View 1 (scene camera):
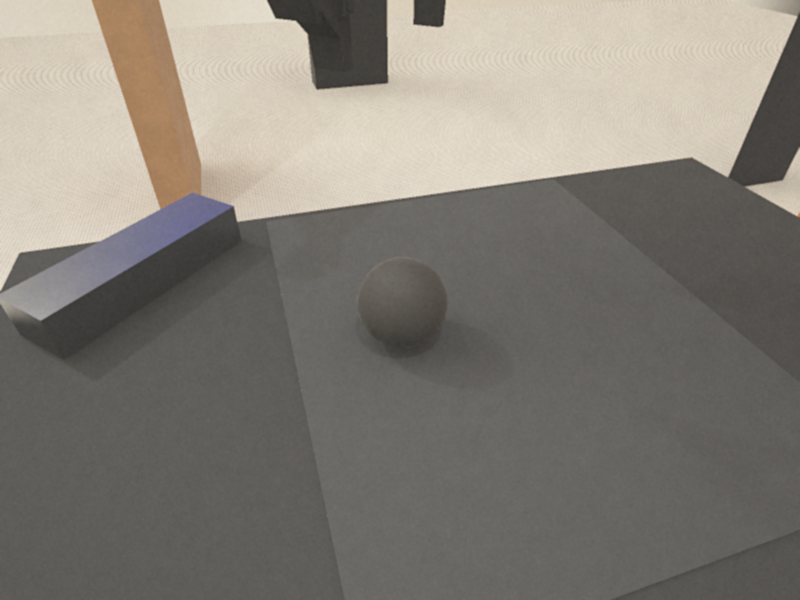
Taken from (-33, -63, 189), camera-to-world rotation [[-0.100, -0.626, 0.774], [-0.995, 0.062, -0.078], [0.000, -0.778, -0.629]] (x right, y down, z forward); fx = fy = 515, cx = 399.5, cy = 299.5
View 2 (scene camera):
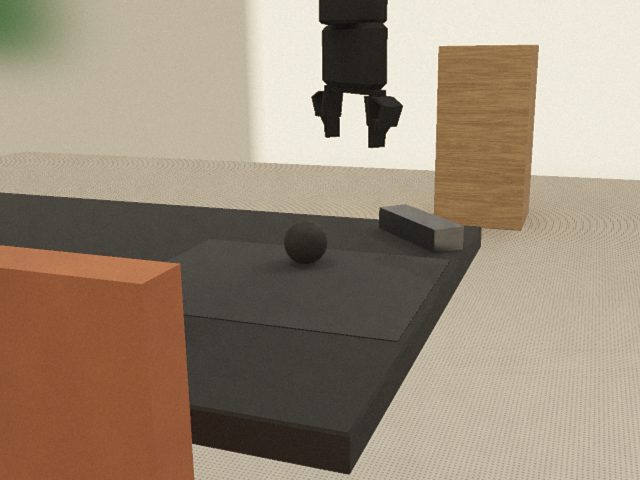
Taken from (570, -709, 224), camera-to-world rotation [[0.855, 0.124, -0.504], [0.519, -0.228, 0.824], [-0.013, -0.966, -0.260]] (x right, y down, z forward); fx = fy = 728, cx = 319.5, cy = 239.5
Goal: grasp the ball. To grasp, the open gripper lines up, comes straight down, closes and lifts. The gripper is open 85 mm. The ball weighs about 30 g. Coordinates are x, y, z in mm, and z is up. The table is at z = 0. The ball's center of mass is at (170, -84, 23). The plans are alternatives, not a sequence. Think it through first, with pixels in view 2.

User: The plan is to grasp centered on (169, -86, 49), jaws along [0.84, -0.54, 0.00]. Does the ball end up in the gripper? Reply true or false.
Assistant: Open fingertips: (288, 210) and (321, 226)
Their height above the table: 49 mm
Way in: clear.
Between the pads: nothing. They close 4 mm short of it.
Answer: false

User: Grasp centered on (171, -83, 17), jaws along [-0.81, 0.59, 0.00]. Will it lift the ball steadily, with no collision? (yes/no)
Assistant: Open fingertips: (293, 238) and (323, 257)
Their height above the table: 17 mm
Way in: clear.
The fingers overlap it by 29 mm from their tips.
Width at the pads: 45 mm
Once gripped, the pads press on it head-on.
Weight: about 30 g
Center of mass: (305, 242), 2 mm horizontally from the middle of where it's gripped
The pads can hold that.
Answer: yes

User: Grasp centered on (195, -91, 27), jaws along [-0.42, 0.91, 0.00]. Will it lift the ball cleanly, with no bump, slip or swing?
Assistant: Open fingertips: (318, 254) and (327, 232)
Their height above the table: 27 mm
Way in: clear.
The fingers overlap it by 15 mm from their tips.
They only catch its edge, so the first finger pushes it aside.
Answer: No

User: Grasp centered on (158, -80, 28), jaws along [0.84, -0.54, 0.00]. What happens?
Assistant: Open fingertips: (283, 226) and (315, 244)
Their height above the table: 28 mm
Way in: clear.
The fingers overlap it by 18 mm from their tips.
Width at the pads: 44 mm
Once gripped, the pads press on it about 10° from head-on.
Weight: about 30 g
Center of mass: (305, 242), 3 mm horizontally from the middle of where it's gripped
The pads can hold that.
Answer: It's held firmly, and lifts cleanly.
